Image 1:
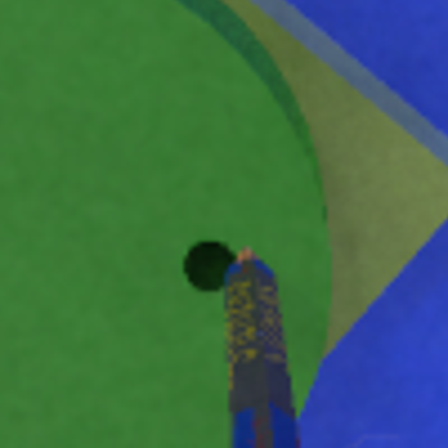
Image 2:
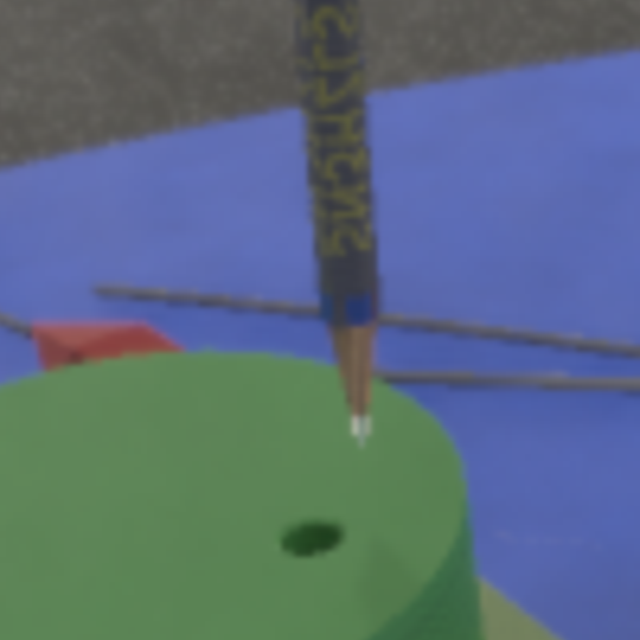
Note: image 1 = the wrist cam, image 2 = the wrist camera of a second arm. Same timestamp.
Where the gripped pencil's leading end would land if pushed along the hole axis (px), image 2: (372, 513)
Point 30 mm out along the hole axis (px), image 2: (275, 317)
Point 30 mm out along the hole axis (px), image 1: (202, 340)
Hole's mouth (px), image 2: (311, 536)
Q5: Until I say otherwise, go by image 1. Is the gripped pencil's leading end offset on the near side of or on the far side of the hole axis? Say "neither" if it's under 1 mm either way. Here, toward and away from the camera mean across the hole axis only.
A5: Near side
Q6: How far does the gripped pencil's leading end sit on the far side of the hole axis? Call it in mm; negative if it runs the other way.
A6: -6.6
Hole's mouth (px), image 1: (209, 267)
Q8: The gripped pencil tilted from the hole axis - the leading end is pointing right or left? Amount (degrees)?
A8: Left, 2.0°
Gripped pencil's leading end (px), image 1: (246, 247)
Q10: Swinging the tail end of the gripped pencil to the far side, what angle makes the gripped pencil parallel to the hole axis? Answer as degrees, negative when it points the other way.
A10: 2.3
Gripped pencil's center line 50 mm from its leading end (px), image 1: (257, 365)
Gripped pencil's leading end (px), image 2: (362, 445)
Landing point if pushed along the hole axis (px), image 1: (247, 227)
